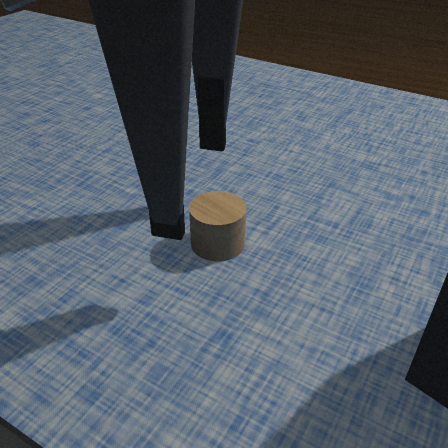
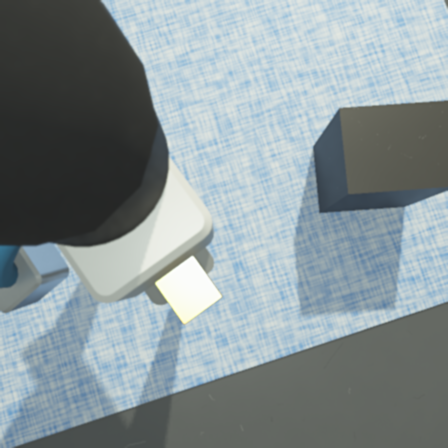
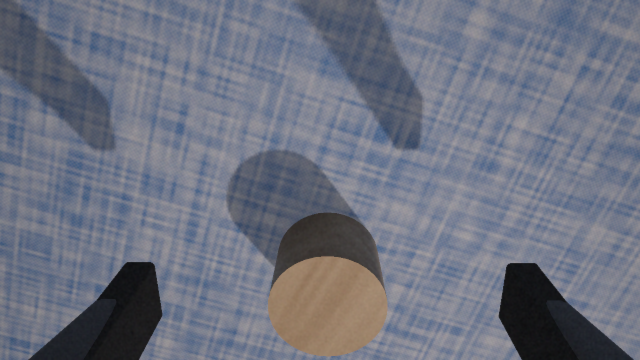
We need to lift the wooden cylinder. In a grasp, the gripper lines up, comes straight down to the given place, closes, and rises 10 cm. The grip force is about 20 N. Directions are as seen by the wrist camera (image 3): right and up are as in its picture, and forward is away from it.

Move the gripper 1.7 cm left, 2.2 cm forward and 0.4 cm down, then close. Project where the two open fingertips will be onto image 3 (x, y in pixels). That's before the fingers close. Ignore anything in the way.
(122, 283) and (398, 284)

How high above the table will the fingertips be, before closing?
1.5 cm

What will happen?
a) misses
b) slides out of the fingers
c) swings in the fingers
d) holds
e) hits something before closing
d

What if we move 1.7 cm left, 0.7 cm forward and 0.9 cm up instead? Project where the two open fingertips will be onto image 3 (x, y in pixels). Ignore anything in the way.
(95, 241) and (412, 242)
